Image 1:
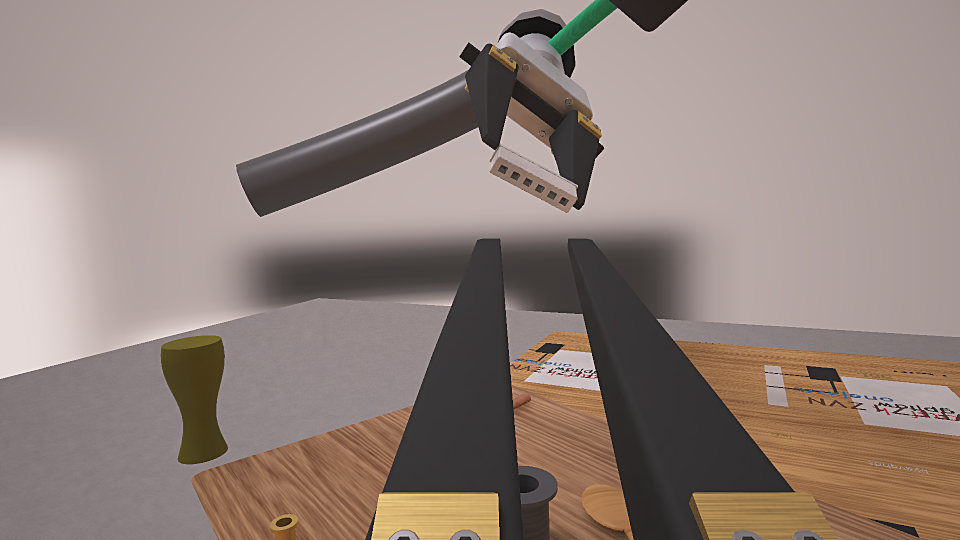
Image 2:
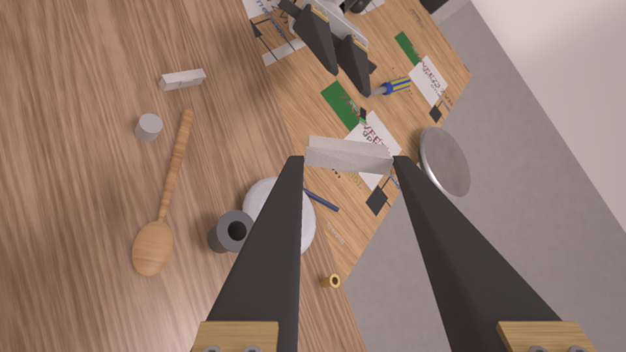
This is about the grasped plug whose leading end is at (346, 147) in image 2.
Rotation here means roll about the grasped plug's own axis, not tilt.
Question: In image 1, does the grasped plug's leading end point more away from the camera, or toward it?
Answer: Toward
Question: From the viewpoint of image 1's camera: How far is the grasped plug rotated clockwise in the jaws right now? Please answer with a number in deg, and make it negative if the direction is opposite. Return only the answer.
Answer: -8
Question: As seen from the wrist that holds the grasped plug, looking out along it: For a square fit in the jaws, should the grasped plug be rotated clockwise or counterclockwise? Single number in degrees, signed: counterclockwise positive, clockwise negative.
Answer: 8
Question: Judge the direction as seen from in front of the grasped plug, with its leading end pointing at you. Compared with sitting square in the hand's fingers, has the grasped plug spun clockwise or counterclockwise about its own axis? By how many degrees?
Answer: 8° counterclockwise
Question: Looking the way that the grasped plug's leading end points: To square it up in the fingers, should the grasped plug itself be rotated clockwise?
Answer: No
